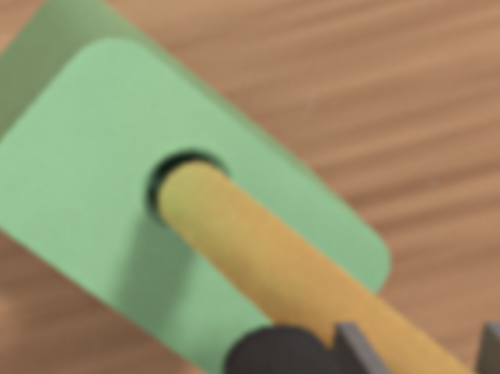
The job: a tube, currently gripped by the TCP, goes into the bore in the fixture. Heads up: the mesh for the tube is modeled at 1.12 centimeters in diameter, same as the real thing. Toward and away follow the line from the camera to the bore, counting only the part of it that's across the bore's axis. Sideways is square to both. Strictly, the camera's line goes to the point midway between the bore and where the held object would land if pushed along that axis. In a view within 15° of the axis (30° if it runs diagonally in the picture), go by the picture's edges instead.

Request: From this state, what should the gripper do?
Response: Tilt the tube's tail end 8° to the left and 6° nearer to the camera, pivoting on its tip. Then slide it straight in.

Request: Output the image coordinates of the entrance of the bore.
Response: [186, 189]

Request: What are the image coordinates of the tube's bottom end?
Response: [191, 195]

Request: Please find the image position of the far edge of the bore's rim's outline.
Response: [205, 216]

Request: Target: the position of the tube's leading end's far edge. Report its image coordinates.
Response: [207, 219]

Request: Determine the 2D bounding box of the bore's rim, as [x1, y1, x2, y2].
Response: [149, 155, 223, 223]

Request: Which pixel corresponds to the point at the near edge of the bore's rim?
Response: [167, 162]

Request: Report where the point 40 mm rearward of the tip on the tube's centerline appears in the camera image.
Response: [349, 333]

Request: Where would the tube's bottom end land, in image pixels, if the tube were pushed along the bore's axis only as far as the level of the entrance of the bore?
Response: [187, 189]

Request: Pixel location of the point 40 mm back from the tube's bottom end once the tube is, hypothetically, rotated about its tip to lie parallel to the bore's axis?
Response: [293, 338]
